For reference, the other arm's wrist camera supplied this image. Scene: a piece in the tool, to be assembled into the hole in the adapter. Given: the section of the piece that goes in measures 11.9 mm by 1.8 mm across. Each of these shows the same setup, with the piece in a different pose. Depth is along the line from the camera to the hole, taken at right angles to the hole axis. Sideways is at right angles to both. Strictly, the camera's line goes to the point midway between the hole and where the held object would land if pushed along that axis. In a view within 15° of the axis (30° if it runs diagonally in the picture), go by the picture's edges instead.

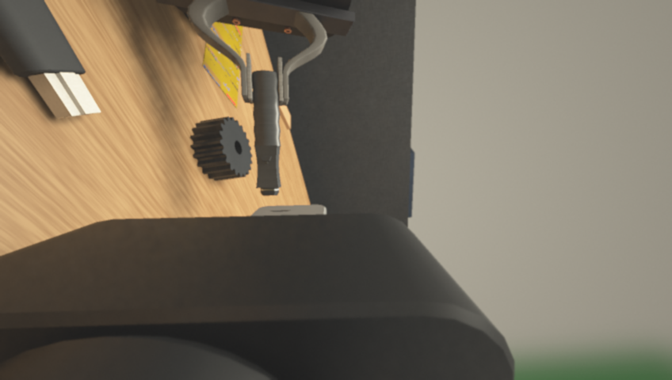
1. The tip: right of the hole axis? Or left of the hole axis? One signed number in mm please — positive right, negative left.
-5.7

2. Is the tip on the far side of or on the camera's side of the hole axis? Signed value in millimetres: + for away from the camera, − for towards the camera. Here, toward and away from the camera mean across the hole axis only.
10.7

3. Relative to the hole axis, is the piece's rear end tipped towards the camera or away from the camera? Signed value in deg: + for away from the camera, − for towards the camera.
8
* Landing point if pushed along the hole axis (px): (270, 206)

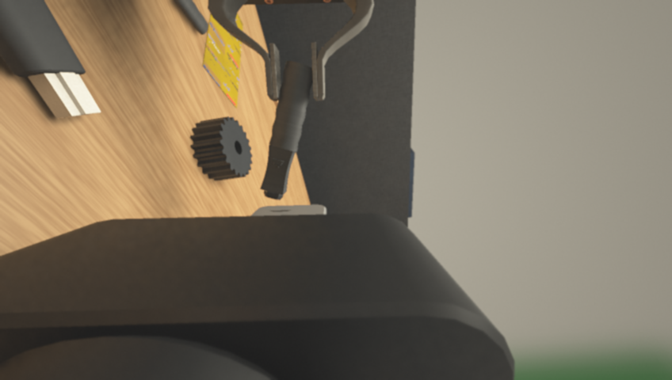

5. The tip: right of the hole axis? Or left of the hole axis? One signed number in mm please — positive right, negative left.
-4.2

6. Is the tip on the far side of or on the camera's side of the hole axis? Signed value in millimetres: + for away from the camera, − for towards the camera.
1.9
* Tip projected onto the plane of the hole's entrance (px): (273, 210)

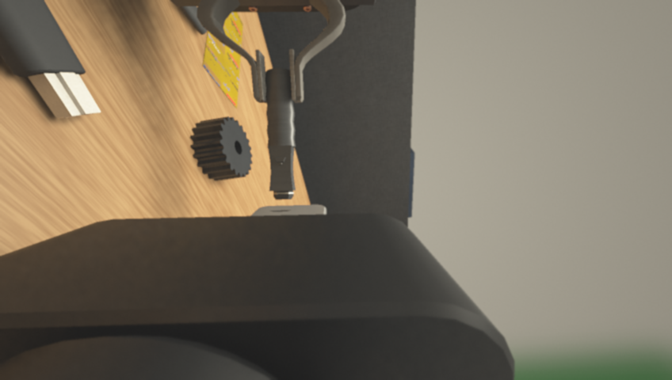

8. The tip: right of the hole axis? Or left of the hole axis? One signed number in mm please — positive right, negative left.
2.2

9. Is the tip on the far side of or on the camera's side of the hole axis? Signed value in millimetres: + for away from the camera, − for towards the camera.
-2.4

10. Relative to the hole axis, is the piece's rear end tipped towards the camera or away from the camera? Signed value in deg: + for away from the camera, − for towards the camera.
12
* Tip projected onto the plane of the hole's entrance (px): (284, 211)

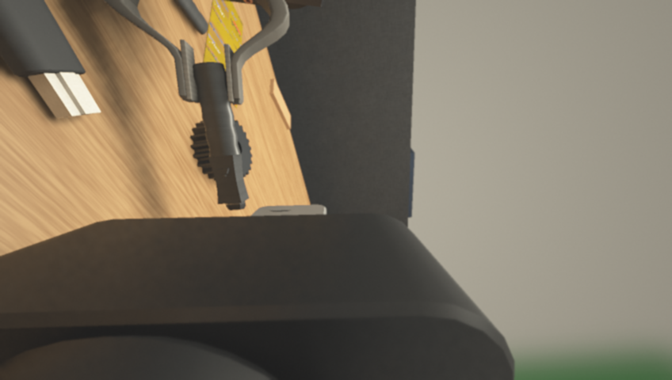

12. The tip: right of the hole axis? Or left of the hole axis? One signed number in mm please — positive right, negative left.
-24.6
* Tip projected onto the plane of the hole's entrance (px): (236, 215)

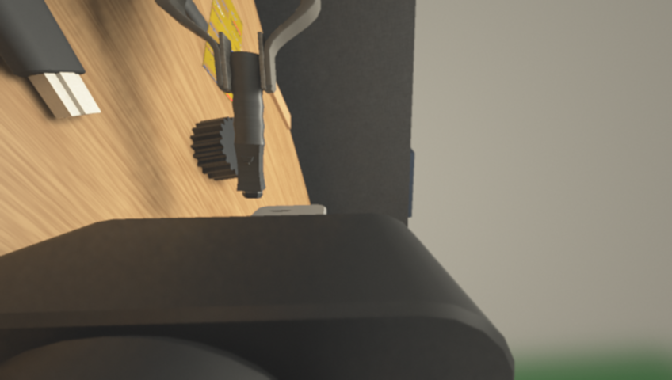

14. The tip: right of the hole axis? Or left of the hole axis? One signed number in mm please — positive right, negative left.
-15.3
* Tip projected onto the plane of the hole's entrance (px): (253, 213)

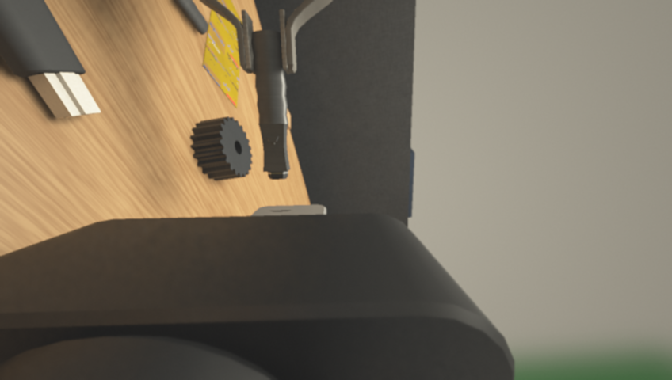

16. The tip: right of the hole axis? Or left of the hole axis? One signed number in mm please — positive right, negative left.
0.0

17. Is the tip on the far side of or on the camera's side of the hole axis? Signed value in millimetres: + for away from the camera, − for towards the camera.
0.0

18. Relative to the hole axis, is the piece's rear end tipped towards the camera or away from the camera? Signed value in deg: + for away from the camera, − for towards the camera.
0
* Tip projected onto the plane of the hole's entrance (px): (280, 210)

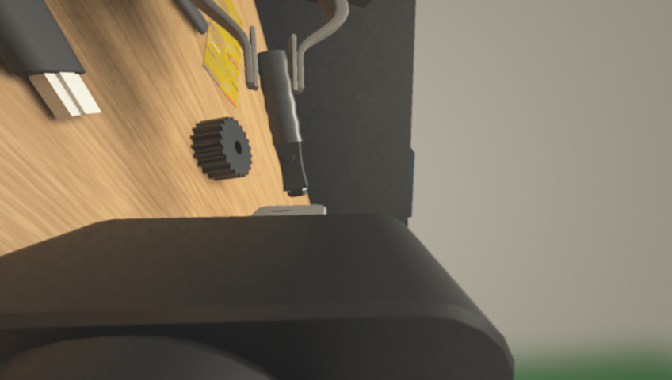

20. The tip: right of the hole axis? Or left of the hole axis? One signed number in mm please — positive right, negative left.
10.8

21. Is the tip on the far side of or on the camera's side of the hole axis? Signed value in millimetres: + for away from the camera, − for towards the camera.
-4.5

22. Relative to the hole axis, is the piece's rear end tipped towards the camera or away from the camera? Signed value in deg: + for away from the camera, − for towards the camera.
0
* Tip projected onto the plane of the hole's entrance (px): (298, 211)

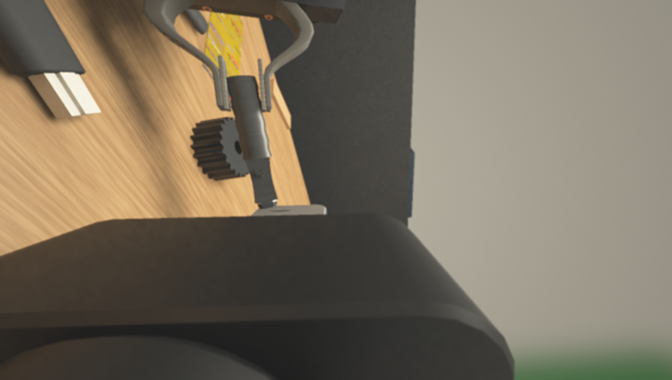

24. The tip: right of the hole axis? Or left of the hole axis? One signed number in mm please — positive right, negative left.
-7.0

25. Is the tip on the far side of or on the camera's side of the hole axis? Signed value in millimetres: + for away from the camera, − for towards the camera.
6.4
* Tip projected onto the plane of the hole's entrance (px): (268, 208)
